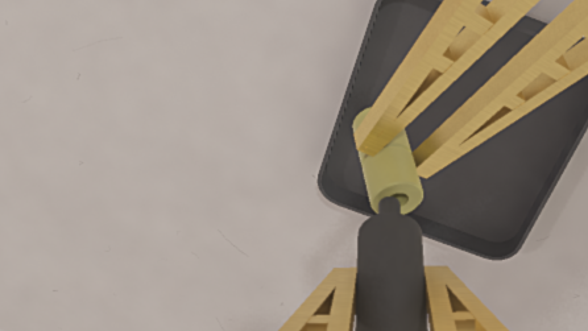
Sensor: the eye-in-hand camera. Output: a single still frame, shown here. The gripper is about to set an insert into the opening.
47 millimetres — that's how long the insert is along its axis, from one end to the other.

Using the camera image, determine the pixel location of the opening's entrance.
(397, 200)
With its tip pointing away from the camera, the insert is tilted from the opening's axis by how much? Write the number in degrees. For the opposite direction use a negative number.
10.3
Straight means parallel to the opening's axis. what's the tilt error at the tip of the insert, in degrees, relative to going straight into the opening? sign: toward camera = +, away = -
-10.3°
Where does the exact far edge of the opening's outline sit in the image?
(399, 207)
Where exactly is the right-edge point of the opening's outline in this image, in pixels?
(408, 197)
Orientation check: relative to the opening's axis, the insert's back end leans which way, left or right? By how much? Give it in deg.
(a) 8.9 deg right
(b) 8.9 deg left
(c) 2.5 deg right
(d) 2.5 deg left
b
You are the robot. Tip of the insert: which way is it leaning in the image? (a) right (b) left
a
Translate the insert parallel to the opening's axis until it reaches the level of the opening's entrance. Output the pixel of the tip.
(388, 199)
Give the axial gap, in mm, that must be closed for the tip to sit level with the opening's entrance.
1.1 mm
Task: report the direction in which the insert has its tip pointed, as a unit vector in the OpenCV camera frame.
[-0.03, -0.62, 0.78]
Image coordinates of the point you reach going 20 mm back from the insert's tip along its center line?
(390, 277)
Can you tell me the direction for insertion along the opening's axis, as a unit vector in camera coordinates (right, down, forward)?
[-0.21, -0.72, 0.66]
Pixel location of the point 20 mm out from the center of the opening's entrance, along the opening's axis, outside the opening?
(418, 280)
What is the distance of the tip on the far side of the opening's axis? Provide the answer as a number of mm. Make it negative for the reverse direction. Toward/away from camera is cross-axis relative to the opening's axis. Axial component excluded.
-1.0
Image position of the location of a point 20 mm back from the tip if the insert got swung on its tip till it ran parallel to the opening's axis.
(409, 285)
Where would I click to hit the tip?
(389, 204)
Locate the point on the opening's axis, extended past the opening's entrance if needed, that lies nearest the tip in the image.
(398, 204)
